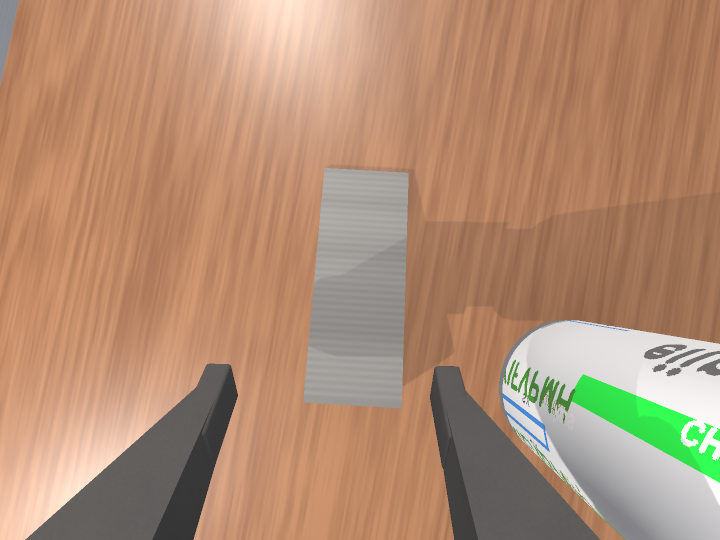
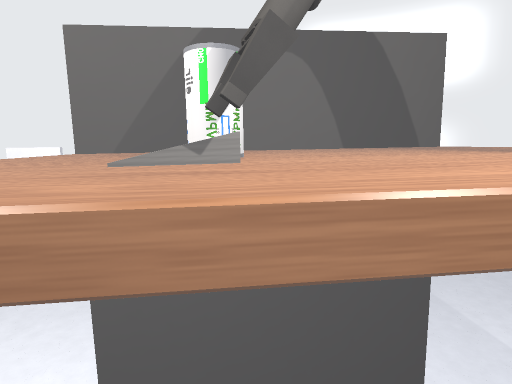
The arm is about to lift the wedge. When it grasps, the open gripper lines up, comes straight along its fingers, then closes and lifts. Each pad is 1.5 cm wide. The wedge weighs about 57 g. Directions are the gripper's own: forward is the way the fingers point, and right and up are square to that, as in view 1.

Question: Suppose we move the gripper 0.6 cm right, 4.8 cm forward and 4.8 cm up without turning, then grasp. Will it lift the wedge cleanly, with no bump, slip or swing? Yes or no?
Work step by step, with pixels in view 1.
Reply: Open fingertips: (263, 202) and (441, 204)
Their height above the table: 3.5 cm
Way in: clear.
Between the pads: nothing. They close 2.8 cm to the side of it.
Answer: No
